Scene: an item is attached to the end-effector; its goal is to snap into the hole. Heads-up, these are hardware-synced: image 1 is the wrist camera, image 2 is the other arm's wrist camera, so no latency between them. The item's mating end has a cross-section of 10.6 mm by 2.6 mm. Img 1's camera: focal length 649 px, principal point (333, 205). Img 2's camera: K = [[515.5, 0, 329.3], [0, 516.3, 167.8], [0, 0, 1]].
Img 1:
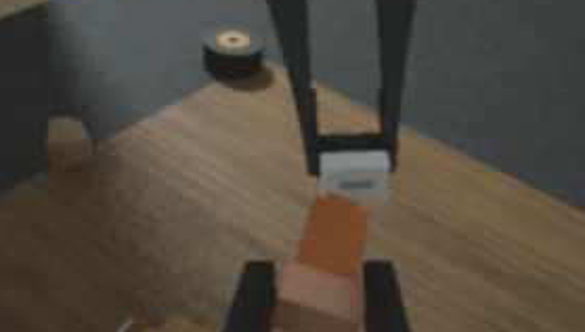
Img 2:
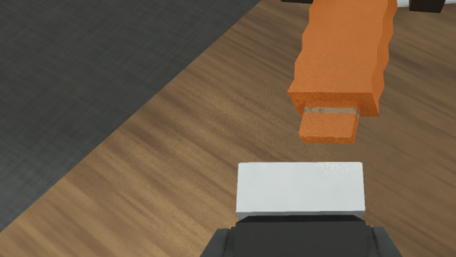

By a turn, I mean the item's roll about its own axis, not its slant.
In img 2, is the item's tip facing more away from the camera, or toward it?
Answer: Toward

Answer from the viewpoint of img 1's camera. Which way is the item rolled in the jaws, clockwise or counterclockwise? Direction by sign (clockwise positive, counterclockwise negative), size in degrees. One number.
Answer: 18

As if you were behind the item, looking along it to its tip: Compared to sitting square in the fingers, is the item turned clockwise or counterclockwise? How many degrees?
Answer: Clockwise, 18°

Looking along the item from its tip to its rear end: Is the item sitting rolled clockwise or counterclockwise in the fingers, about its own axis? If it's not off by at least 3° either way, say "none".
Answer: Counterclockwise

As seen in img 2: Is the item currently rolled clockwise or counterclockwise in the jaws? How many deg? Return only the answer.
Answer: Counterclockwise, 18°
